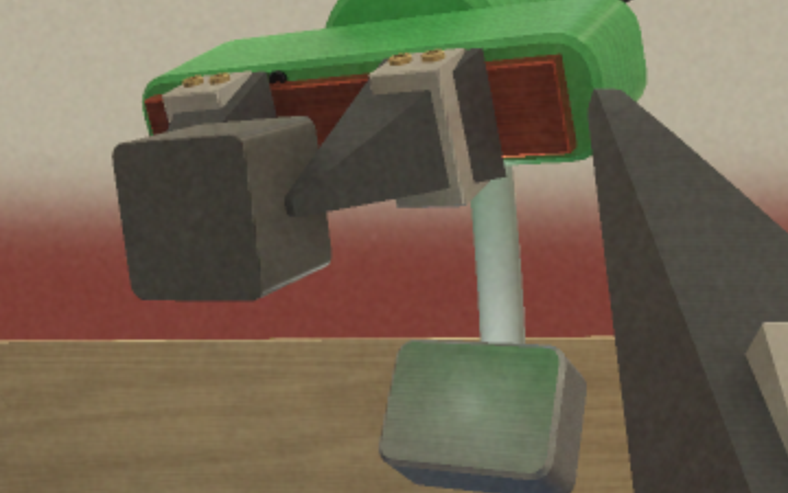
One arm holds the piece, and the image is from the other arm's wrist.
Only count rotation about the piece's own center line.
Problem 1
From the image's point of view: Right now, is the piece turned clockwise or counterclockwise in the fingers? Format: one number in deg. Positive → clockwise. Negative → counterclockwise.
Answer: 0
